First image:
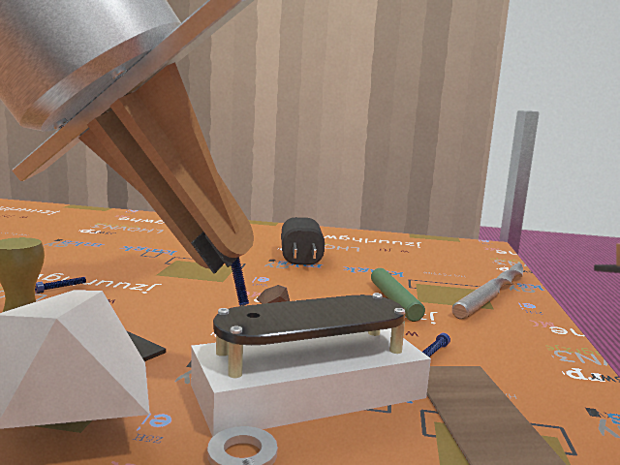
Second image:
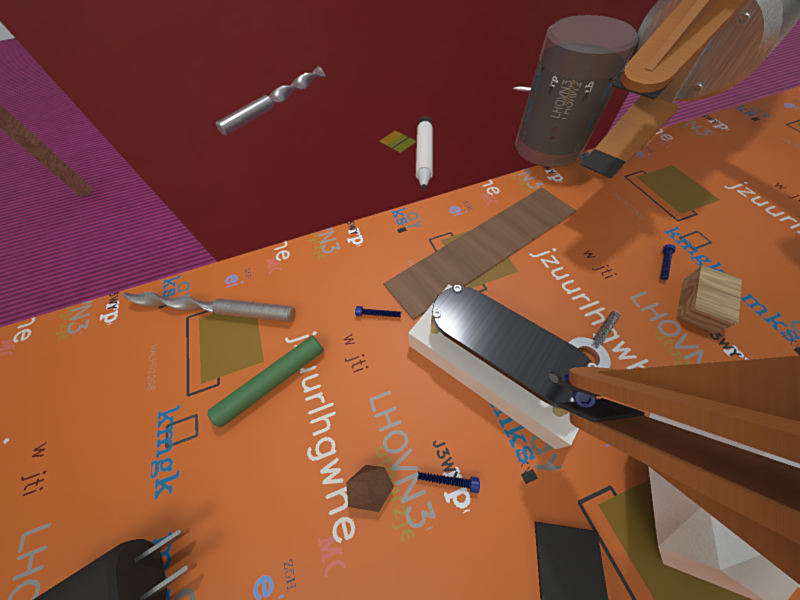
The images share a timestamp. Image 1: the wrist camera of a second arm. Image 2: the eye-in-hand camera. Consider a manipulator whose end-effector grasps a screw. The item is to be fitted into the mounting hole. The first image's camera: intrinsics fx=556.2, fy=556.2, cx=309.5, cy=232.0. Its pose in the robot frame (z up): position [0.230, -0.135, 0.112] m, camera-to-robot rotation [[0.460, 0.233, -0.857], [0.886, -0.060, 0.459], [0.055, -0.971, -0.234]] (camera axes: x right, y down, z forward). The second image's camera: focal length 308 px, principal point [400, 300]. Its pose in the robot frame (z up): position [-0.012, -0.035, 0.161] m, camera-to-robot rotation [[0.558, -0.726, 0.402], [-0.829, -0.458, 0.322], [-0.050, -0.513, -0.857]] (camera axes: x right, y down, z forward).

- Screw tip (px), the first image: [244, 304]
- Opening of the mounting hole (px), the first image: [253, 315]
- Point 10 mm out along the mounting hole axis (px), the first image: [254, 289]
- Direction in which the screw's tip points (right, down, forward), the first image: [0.24, 0.93, -0.28]
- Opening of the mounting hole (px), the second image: [555, 376]
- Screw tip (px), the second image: [569, 378]
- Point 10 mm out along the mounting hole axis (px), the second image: [565, 369]
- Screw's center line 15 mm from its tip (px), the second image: [577, 388]
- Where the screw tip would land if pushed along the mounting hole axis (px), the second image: [564, 381]
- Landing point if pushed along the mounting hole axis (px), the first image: [243, 316]
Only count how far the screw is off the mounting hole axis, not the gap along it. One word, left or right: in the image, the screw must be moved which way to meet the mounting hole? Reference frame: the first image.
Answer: right
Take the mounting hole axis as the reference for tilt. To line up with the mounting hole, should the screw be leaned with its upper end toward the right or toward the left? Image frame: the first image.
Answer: Its upper end should be leaned toward the right.
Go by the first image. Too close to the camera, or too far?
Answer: Too close.
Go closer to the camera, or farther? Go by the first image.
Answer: Farther.
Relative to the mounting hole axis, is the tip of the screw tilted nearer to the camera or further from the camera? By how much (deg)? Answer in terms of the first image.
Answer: 32° nearer
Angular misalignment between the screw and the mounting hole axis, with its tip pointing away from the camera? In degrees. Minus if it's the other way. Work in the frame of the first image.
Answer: -32
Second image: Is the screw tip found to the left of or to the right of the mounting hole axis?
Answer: Right
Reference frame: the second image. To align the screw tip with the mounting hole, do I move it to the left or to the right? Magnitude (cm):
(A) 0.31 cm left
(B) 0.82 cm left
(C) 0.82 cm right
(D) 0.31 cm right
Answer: A
